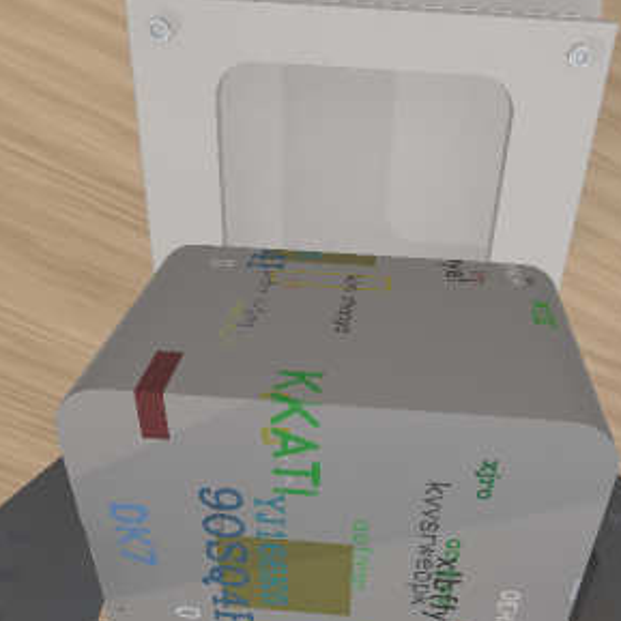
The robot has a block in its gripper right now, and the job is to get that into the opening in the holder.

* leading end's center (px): [352, 416]
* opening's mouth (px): [358, 218]
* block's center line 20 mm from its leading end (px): [339, 521]
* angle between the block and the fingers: 4 deg
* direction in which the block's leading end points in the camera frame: [0.07, -0.56, 0.82]
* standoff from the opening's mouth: 47.5 mm
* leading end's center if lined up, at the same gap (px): [349, 330]
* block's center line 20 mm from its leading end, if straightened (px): [346, 514]
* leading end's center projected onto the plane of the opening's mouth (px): [359, 284]
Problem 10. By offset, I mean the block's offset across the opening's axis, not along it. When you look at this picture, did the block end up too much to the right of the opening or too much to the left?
right
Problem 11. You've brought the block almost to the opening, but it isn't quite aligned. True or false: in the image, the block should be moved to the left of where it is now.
True
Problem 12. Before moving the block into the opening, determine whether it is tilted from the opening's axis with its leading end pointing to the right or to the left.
right
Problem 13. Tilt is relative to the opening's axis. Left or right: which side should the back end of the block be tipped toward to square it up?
Right
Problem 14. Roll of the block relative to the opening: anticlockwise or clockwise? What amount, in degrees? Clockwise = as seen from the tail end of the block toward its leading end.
1 deg anticlockwise
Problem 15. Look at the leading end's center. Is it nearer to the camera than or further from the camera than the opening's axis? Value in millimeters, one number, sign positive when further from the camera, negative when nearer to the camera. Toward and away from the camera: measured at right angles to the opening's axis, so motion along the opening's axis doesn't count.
13.5
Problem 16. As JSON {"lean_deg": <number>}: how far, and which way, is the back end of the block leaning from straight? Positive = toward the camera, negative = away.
{"lean_deg": -4}
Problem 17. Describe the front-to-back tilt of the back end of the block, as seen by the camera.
Leaning away from the camera
